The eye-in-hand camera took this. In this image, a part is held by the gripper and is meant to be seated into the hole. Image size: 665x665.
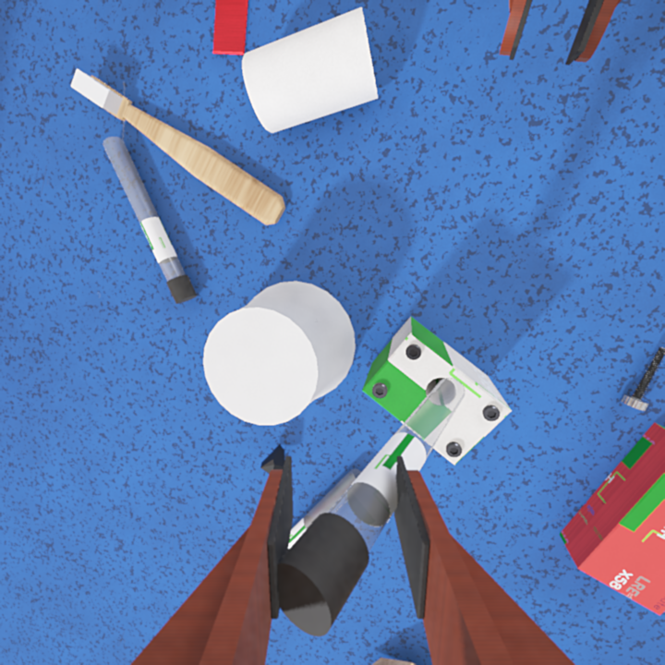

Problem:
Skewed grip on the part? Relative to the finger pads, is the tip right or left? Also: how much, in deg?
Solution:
Right, 32°
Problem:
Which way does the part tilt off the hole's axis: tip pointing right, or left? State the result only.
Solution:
Right
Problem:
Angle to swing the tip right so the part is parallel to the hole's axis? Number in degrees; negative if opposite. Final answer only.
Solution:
-20
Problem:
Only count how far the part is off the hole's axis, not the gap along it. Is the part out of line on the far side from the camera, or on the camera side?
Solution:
On the camera side, 3.1 mm.
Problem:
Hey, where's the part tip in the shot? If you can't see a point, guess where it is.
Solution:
(451, 389)
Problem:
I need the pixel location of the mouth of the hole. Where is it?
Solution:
(441, 391)
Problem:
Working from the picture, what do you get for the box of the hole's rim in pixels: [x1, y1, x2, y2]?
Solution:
[425, 377, 456, 405]
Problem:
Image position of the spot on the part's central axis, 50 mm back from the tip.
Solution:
(401, 458)
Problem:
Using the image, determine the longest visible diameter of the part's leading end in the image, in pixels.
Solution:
26 px
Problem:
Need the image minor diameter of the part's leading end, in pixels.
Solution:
22 px
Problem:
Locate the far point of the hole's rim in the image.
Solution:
(444, 405)
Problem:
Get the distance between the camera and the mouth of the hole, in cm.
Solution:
14.9 cm
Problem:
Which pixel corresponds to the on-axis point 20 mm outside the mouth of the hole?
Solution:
(446, 412)
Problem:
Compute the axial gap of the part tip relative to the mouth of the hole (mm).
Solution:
8.3 mm
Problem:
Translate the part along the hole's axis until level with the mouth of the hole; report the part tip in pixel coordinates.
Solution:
(449, 382)
